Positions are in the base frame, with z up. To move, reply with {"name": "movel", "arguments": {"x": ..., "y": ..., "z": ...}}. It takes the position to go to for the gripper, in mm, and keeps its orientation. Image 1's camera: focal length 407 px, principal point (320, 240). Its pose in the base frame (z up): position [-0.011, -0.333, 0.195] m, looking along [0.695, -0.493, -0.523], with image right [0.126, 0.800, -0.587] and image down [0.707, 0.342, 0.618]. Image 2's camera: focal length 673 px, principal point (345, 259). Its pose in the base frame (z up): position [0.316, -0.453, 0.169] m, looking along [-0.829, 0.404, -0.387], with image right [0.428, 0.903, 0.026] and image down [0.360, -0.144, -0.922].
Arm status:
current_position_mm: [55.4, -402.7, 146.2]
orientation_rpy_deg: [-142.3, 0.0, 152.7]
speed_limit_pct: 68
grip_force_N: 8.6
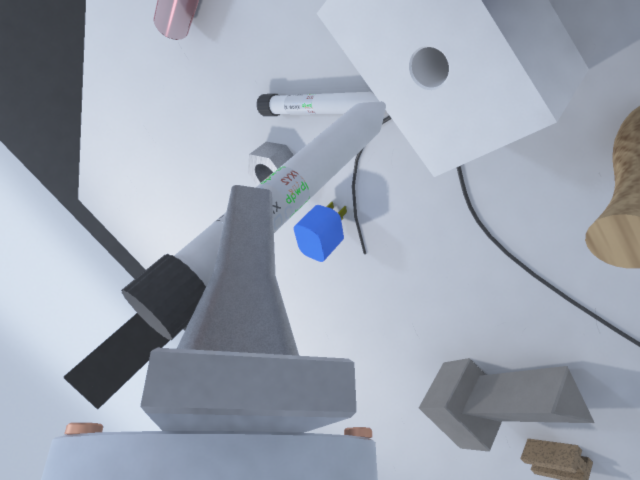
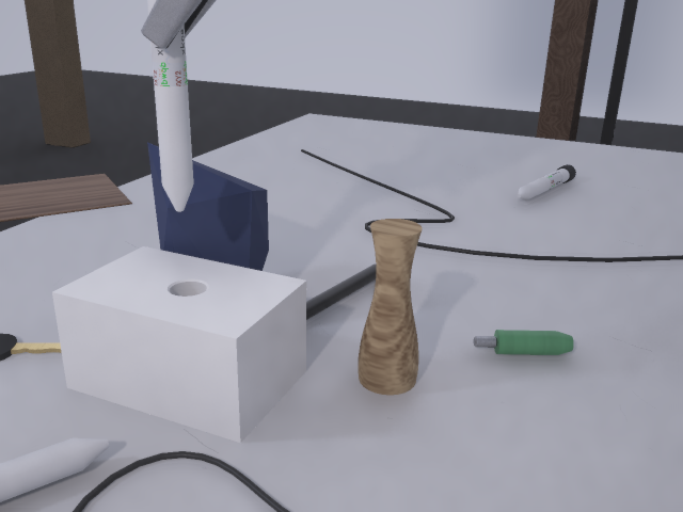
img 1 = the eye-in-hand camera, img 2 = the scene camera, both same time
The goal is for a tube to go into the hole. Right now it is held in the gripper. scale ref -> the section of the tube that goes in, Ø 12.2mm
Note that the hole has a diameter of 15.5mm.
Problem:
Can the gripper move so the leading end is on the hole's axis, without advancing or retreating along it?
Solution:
{"name": "movel", "arguments": {"x": 56.2, "y": -401.7, "z": 146.2}}

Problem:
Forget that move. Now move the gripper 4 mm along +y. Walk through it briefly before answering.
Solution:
Now at [55.4, -402.7, 146.2]
Move by [0.0, 4.0, 0.0]
x: 55.4 + 0.0 = 55.4
y: -402.7 + 4.0 = -398.7
z: 146.2 + 0.0 = 146.2
So: {"name": "movel", "arguments": {"x": 55.4, "y": -398.7, "z": 146.2}}

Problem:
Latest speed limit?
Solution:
68%
